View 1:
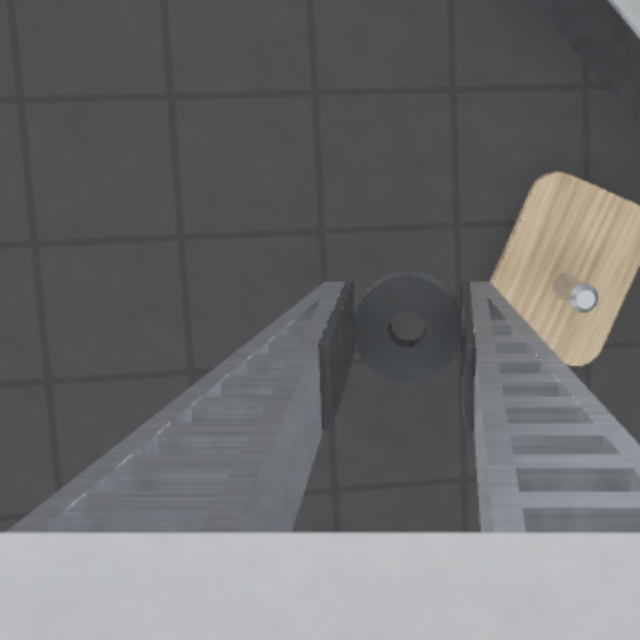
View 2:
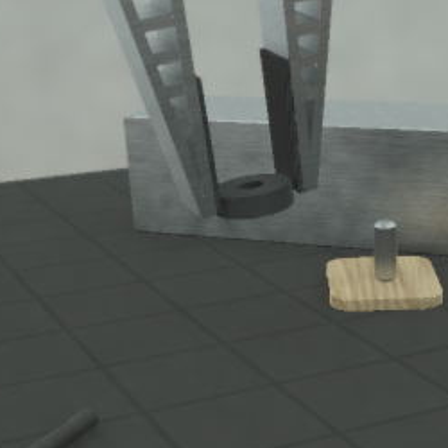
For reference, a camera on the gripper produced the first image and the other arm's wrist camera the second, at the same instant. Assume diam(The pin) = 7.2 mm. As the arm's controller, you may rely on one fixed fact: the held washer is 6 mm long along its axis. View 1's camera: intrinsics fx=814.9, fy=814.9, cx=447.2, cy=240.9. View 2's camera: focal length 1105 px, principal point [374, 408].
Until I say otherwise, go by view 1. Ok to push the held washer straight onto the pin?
No. Swing the held washer's back end 7° to the right, pivoting on its leading end. Shift the held washer 44 mm to the right and 2 mm toward the top of the picture. Then push it straight on.
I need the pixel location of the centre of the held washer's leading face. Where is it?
[408, 322]
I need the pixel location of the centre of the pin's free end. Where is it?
[585, 299]
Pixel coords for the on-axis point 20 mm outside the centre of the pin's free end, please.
[612, 317]
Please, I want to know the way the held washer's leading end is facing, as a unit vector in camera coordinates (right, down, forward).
[0.00, -0.13, 0.99]
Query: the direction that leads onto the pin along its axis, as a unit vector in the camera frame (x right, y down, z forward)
[-0.13, -0.13, 0.98]
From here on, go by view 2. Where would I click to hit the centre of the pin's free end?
[384, 221]
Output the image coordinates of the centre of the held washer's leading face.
[254, 206]
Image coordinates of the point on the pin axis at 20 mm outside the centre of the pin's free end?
[384, 156]
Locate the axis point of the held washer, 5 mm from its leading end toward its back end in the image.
[251, 190]
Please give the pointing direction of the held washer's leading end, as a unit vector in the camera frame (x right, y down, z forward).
[0.13, 0.88, 0.45]
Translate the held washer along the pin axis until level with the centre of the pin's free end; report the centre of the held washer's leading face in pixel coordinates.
[256, 241]
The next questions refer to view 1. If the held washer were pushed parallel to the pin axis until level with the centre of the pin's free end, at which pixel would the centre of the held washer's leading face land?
[405, 312]
